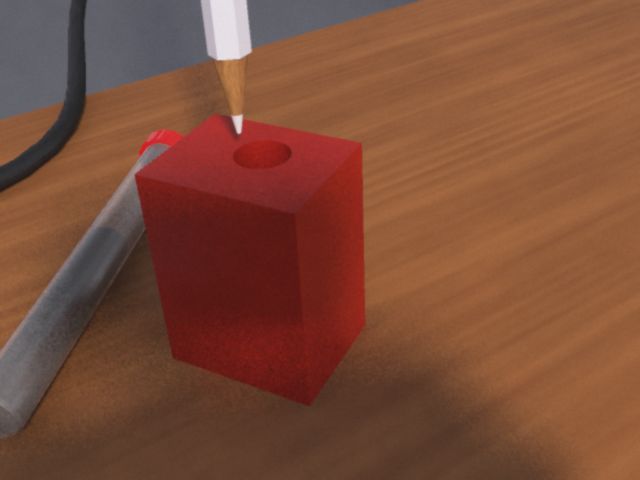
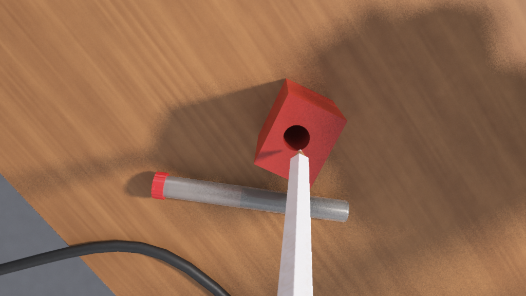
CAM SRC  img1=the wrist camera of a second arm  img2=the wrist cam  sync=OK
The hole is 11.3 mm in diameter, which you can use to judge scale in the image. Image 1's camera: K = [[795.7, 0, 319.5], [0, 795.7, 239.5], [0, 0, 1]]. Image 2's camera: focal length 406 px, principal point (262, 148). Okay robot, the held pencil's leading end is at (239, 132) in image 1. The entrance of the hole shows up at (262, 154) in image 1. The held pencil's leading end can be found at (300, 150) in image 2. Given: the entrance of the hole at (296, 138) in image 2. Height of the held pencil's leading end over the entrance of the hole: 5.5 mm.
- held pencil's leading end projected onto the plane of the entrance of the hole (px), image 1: (242, 158)
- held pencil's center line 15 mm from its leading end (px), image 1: (229, 54)
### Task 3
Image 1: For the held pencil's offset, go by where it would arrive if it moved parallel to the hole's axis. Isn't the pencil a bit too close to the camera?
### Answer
Yes
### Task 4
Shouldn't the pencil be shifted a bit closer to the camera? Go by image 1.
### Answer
No
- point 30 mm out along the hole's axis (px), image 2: (300, 161)
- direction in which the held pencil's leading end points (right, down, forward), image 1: [0.06, 0.85, 0.52]
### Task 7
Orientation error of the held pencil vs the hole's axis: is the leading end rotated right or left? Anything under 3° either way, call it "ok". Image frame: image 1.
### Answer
ok
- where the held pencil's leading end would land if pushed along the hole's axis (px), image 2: (299, 146)
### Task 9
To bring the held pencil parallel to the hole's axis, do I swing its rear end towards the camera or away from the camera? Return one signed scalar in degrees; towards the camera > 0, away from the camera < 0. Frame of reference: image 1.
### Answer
4
